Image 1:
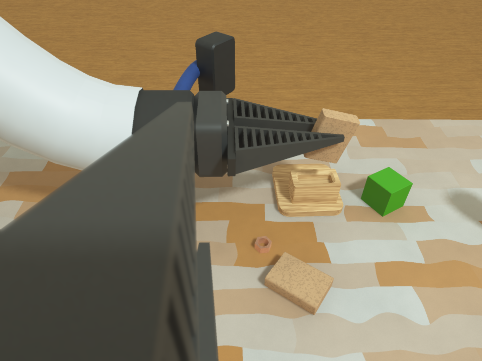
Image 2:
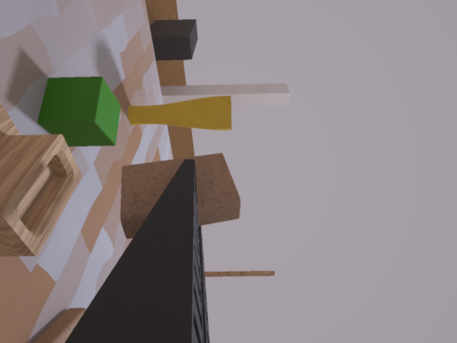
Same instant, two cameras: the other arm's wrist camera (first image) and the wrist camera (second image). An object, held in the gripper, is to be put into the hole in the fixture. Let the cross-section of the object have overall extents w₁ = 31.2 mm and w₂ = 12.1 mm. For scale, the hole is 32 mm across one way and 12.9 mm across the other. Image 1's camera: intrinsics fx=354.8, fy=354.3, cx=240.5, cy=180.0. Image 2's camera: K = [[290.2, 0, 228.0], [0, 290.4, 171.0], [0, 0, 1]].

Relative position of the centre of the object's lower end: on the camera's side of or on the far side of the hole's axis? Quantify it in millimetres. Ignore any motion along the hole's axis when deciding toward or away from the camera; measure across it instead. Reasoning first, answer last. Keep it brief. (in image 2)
Image 2: leading end at [124, 200], hole at [49, 190]
Image 1: leading end at [319, 156], hole at [315, 177]
Let g be the gap along the axis, d the offset away from image 2's camera, and s the offset downward in image 2
s ≈ 4.3 mm
In image 2 it looks 25.0 mm out along the axis: 0.85 g + 0.53 d - 0.01 s = 25.0
In image 1 it looks 0.3 mm across the axis (right is positive): 0.89 d - 0.46 s = 0.3
Solving: g = 27.9 mm, d = 2.6 mm
Final answer: 2.6 mm to the far side

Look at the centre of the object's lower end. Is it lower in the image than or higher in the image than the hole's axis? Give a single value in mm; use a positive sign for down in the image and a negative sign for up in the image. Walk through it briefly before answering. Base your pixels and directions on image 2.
Leading end at [124, 200], hole at [49, 190]
Gap along the axis ≈ 28.0 mm
Pushed straight in, it lands at [53, 201]
Its miss has a component of 11.0 px down in the image
Scale that way ≈ 2.57 px/mm
Offset = 11.0 / 2.57 = 4.3 mm
Final answer: +4.3

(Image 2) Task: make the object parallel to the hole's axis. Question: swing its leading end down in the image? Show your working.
Leading end at [124, 200]
30 mm back along its center line: [199, 188]
If it were straight, that would be at [200, 198]
The difference has a component of 10.3 px up in the image
At about 2.49 px/mm, that's 10.3 / 2.49 = 4.1 mm
Its back end leans asin(4.1 / 30) = 8° that way, so its leading end points down in the image
Final answer: no

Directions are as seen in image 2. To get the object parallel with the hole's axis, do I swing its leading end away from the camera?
yes
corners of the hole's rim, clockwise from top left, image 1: [297, 173], [330, 172], [333, 181], [299, 182]
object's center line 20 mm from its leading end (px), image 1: [329, 138]
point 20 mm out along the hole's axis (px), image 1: [318, 160]
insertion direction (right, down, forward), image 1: [-0.01, 0.76, 0.65]
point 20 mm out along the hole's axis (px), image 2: [101, 189]
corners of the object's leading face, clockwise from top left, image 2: [121, 163], [127, 184], [127, 241], [119, 220]
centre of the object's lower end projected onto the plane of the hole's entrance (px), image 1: [314, 180]
